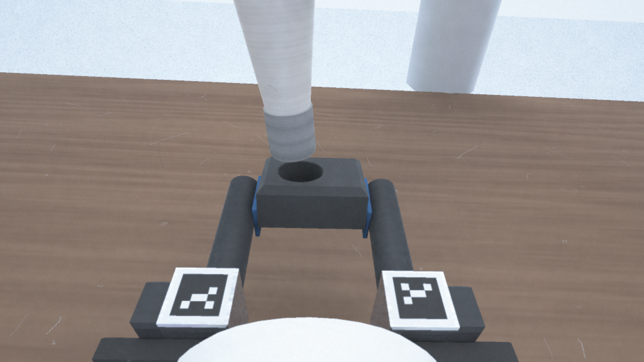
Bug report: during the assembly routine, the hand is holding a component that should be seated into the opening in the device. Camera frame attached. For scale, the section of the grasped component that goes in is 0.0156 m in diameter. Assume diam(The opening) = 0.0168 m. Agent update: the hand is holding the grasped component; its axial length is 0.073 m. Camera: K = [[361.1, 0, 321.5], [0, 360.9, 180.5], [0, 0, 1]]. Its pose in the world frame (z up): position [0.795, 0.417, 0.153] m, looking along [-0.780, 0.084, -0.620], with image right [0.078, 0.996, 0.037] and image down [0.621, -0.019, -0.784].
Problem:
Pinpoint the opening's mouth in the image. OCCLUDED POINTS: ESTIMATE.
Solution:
[300, 170]
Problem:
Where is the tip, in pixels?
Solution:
[293, 150]
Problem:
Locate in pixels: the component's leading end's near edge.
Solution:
[293, 162]
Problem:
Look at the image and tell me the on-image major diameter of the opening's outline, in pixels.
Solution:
45
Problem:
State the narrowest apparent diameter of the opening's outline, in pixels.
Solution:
21
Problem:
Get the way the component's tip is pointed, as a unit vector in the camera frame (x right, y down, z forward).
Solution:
[0.06, 0.82, 0.56]
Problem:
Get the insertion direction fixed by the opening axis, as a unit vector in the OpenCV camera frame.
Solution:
[-0.03, 0.88, 0.48]
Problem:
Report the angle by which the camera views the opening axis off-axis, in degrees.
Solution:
63
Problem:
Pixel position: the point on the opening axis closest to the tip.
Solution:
[300, 144]
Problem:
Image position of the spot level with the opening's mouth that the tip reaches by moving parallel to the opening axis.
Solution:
[293, 178]
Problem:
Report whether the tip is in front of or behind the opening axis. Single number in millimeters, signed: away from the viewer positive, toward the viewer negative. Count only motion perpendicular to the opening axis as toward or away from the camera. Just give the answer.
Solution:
-5.9
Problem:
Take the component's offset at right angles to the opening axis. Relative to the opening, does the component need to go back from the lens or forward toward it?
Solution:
Back from the lens, 5.9 mm.
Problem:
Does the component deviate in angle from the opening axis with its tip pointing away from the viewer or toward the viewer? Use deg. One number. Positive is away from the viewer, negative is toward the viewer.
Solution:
5
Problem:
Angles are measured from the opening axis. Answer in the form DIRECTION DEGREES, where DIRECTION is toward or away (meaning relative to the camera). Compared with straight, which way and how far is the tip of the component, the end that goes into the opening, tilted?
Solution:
away 5
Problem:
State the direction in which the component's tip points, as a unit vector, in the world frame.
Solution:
[0.08, 0.09, -0.99]
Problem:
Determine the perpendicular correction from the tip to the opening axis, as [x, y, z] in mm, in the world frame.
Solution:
[-5.8, 2.7, -1.0]
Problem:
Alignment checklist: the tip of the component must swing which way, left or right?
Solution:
left
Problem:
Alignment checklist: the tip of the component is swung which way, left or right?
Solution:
right
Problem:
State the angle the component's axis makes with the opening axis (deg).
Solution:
8
